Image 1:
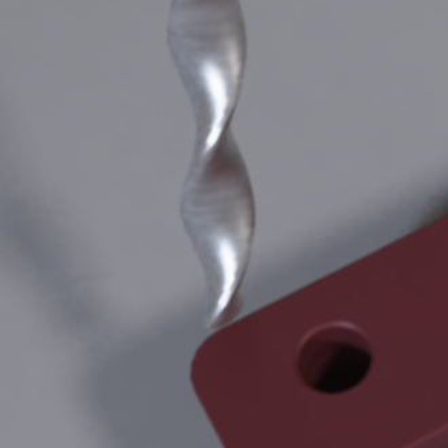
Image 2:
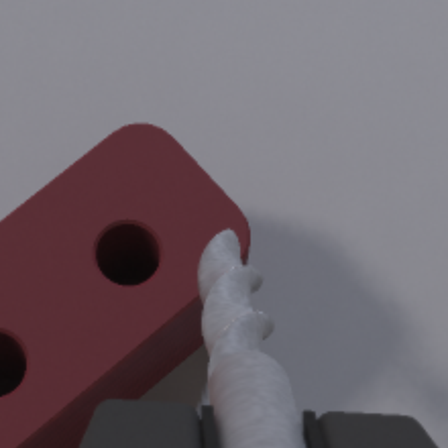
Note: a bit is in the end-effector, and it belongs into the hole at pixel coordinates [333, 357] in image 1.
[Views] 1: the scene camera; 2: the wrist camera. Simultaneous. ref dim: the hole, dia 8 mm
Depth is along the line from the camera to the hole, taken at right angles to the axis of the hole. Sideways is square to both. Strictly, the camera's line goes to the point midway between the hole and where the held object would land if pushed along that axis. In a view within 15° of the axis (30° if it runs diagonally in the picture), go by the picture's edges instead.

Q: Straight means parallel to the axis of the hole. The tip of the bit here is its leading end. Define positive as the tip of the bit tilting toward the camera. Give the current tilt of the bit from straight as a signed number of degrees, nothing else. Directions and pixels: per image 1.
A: 26.0

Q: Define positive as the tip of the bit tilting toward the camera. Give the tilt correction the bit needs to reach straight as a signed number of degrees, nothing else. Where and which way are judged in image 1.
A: -26.0

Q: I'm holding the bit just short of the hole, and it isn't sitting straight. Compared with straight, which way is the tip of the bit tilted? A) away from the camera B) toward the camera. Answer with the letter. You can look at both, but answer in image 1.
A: B

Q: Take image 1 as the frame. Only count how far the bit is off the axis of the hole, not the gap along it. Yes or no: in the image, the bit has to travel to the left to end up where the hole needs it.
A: No

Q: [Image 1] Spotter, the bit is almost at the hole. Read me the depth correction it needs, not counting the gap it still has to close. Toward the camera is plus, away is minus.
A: +8.8 mm

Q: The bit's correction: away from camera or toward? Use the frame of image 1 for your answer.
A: Toward the camera.

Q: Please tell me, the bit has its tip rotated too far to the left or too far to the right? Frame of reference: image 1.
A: Too far to the left.
